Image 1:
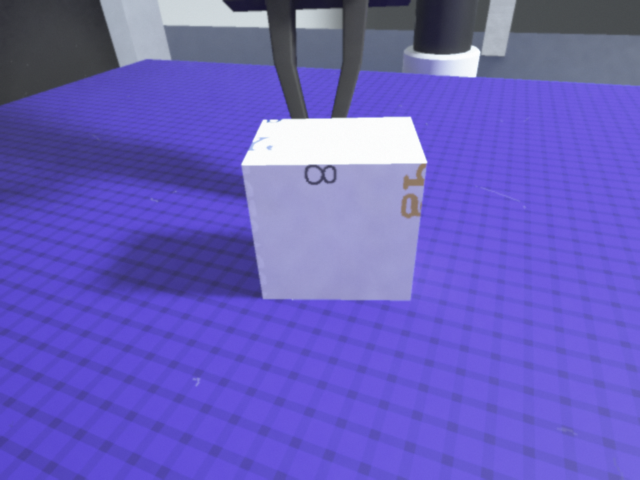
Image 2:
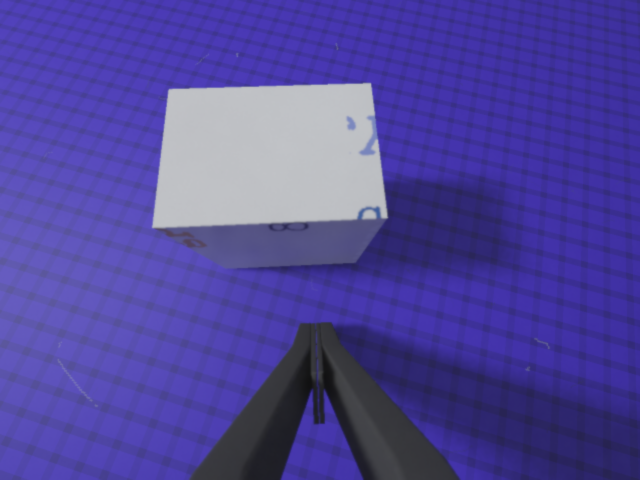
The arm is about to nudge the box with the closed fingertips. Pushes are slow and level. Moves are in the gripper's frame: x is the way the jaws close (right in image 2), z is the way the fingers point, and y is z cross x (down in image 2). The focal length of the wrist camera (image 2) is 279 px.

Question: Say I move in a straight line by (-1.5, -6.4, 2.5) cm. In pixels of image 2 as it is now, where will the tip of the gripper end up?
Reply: (282, 197)

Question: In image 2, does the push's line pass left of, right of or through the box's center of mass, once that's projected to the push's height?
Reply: Through it

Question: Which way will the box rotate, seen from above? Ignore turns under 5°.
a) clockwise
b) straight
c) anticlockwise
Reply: b

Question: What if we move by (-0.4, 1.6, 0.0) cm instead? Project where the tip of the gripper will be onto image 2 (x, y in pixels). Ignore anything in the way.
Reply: (308, 375)
